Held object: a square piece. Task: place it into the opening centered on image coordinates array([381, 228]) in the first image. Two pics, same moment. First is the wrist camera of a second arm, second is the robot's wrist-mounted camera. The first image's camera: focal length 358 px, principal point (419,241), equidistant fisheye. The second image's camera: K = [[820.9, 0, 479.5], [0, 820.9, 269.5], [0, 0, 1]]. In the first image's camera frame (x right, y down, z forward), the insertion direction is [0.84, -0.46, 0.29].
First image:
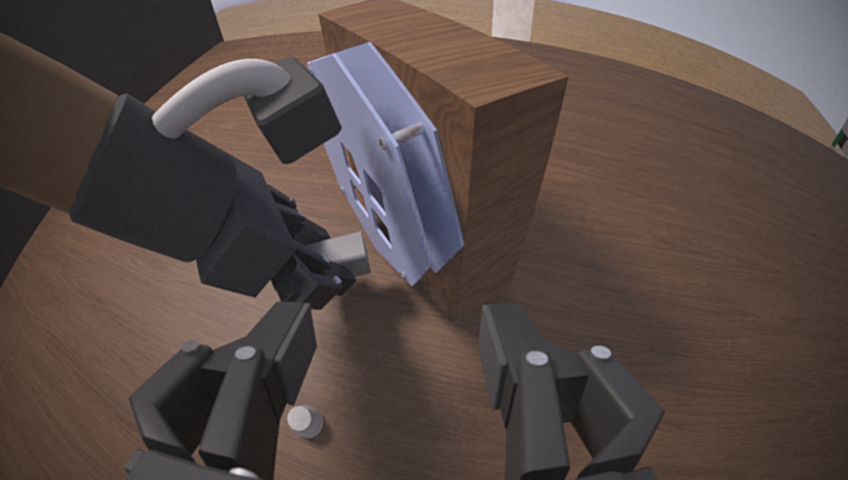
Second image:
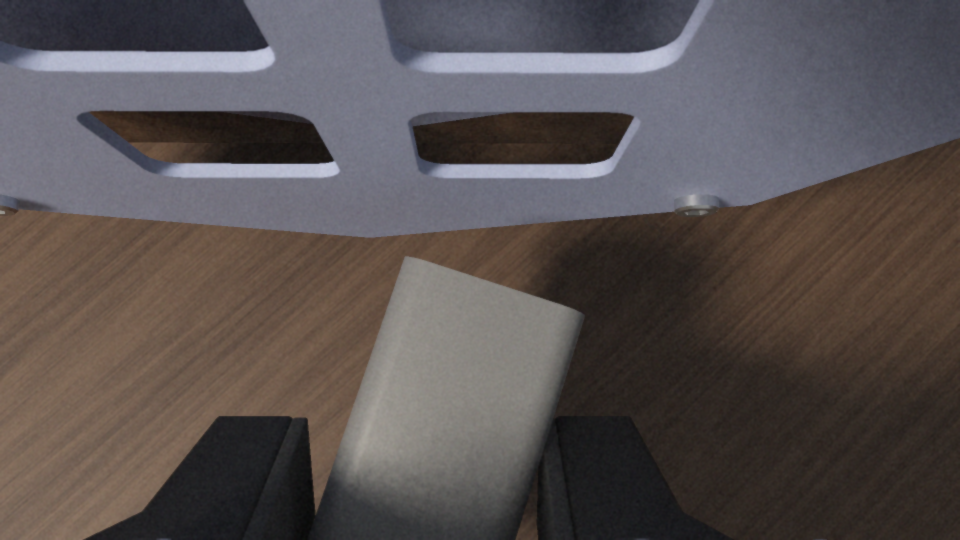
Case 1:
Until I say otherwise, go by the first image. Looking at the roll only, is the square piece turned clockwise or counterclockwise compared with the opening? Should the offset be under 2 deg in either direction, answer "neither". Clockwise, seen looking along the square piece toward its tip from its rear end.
neither
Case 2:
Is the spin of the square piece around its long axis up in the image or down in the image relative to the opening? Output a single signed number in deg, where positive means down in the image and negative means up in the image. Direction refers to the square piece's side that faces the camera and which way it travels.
0
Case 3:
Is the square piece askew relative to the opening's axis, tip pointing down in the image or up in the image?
down
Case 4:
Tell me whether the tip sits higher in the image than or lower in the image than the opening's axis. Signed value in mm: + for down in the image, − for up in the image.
8.7
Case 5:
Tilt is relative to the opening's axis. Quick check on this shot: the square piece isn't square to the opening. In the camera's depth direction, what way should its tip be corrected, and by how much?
Away from the camera, 12°
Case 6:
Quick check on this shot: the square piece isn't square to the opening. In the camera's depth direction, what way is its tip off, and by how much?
Toward the camera, 12°
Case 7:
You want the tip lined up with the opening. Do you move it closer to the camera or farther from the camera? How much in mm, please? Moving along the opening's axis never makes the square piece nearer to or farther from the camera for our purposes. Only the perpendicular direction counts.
closer, 15.5 mm
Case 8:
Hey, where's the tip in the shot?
(366,252)
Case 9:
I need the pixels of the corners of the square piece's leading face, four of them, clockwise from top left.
(360,229), (366,248), (371,274), (365,256)
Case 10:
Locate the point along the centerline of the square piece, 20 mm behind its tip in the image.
(335,259)
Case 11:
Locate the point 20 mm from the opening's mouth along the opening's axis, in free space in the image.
(351,243)
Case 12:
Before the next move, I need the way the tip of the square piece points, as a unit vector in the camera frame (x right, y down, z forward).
[0.97, -0.24, 0.10]
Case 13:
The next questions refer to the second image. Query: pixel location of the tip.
(493,294)
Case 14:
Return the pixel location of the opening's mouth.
(519,149)
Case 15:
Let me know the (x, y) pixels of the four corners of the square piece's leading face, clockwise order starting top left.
(401,252), (588,313), (568,328), (417,278)
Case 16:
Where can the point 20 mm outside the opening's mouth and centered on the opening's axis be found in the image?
(521,346)
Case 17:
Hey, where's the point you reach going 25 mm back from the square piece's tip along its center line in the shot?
(426,497)
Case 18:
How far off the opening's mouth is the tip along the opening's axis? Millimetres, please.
12.5 mm
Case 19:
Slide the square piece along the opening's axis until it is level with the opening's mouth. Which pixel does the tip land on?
(493,193)
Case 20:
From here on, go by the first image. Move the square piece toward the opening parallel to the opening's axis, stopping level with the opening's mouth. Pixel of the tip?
(383,243)
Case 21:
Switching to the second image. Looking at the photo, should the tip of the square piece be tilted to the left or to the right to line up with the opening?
To the left.
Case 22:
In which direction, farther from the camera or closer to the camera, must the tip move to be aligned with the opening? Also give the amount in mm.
closer, 17.5 mm
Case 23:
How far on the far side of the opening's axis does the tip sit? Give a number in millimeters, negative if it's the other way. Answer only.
17.5
